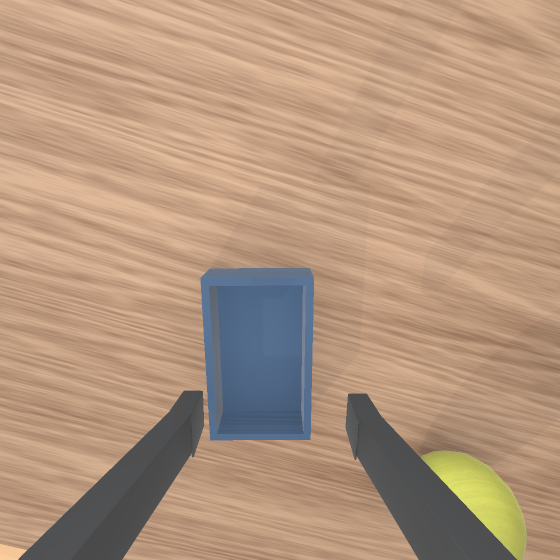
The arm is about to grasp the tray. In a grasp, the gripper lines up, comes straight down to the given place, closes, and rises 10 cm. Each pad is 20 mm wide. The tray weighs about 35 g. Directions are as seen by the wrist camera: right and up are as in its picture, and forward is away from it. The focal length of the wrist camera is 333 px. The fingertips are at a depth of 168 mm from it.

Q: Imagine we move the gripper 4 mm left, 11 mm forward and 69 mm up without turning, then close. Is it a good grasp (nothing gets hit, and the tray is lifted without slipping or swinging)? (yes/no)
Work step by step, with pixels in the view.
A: Open fingertips: [201, 270] and [335, 273]
Their height above the table: 8 mm
Way in: clear.
The fingers overlap it by 16 mm from their tips.
Width at the pads: 56 mm
Once gripped, the pads press on it head-on.
Weight: about 35 g
Center of mass: [260, 351], 44 mm horizontally from the middle of where it's gripped
The pads can hold that.
Answer: yes
